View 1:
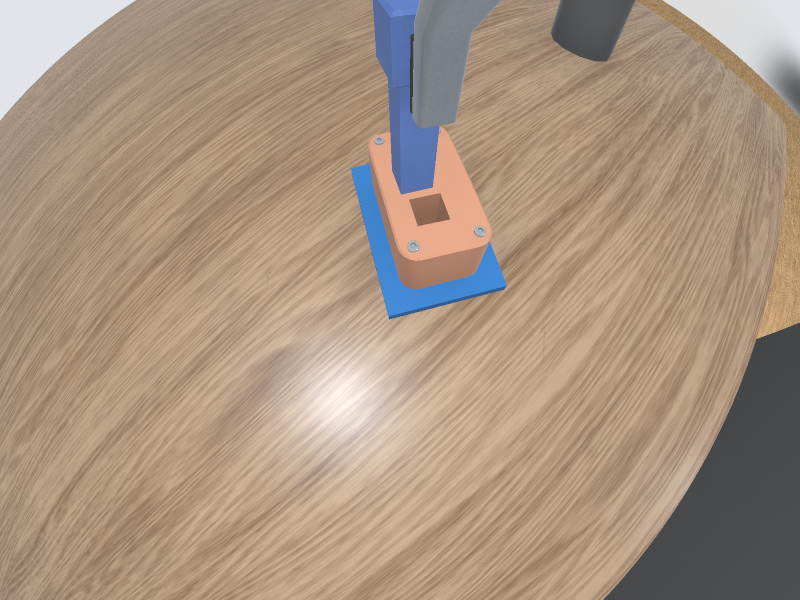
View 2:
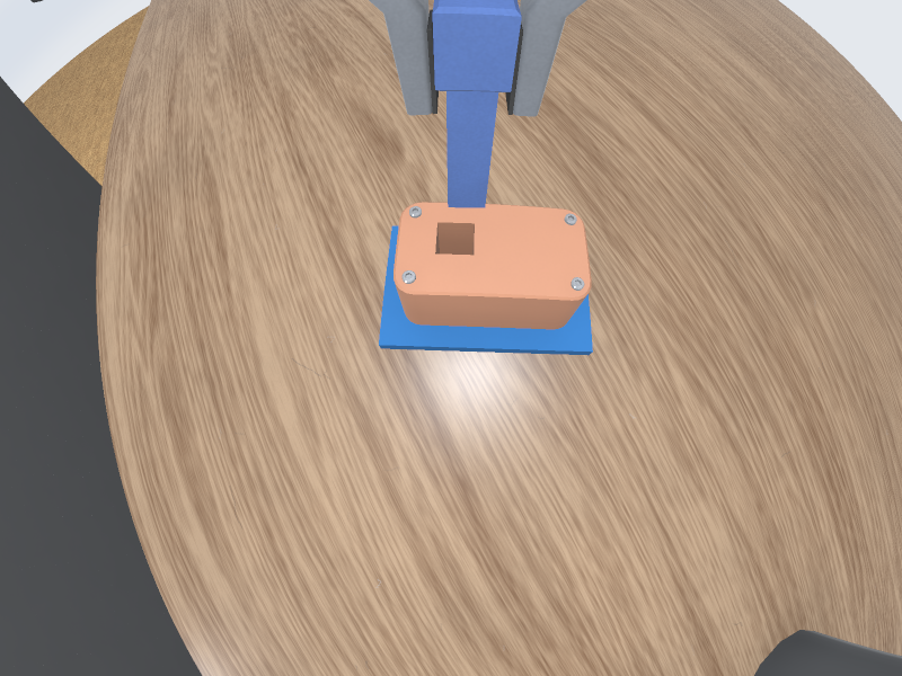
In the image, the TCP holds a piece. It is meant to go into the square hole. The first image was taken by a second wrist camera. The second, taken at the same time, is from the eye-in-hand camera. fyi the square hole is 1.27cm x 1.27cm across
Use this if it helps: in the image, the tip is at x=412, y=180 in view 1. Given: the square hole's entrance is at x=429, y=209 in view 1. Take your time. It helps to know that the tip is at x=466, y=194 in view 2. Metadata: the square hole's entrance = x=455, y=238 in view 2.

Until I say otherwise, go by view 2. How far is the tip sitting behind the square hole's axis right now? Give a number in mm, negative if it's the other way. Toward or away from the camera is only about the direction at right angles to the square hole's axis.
6

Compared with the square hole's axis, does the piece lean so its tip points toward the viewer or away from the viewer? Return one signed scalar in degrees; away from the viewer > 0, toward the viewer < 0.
0

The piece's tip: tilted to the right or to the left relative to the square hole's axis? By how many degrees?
1° left

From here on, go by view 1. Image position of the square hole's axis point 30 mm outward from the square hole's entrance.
x=434, y=156

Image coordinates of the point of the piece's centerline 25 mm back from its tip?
x=413, y=127

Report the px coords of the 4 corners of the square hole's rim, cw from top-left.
x=408, y=199, x=440, y=193, x=450, y=219, x=417, y=226

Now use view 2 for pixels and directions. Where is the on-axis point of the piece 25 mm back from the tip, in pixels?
x=469, y=137

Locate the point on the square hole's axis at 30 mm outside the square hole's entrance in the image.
x=455, y=180

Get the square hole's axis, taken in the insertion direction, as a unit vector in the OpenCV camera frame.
[-0.01, 0.29, 0.96]

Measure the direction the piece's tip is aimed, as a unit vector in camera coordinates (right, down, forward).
[-0.02, 0.28, 0.96]

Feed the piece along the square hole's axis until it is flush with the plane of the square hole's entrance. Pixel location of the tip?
x=465, y=223

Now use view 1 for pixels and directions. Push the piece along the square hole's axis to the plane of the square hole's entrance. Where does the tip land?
x=411, y=205

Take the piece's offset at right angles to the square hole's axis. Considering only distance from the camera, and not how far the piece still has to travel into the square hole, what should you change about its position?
Move it closer to the camera

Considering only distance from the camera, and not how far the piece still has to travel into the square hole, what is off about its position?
It is too far from the camera

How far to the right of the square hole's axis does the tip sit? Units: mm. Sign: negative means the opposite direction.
-7

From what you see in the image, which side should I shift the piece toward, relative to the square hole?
The right
